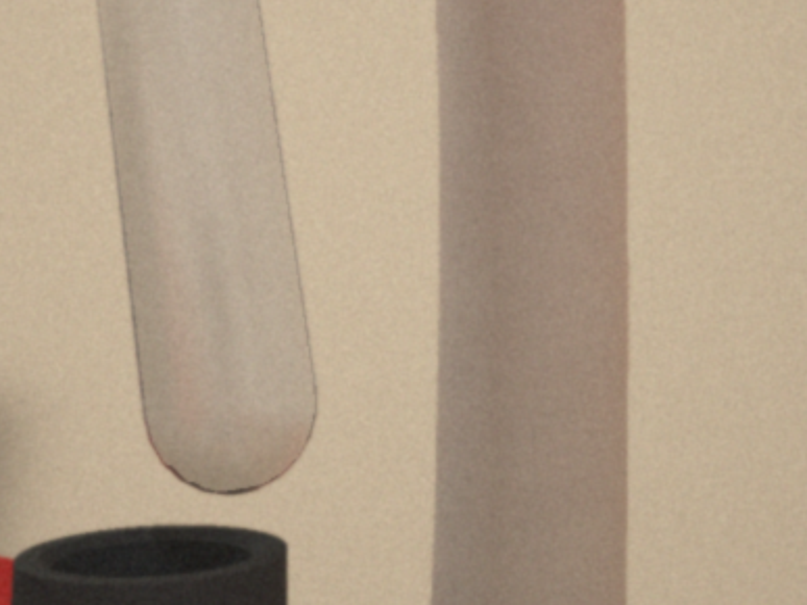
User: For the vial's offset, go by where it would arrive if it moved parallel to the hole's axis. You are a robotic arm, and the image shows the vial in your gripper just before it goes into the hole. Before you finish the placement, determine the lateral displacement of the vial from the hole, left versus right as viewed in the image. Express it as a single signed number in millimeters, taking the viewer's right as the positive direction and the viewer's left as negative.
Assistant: +9 mm
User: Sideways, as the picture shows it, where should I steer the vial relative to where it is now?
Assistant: Further left
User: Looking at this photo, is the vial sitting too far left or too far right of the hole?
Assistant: It's sitting too far right.
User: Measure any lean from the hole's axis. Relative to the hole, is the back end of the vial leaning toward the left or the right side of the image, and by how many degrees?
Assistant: Toward the left side, 8 degrees
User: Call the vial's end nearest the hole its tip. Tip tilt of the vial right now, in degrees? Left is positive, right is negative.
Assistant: -8°
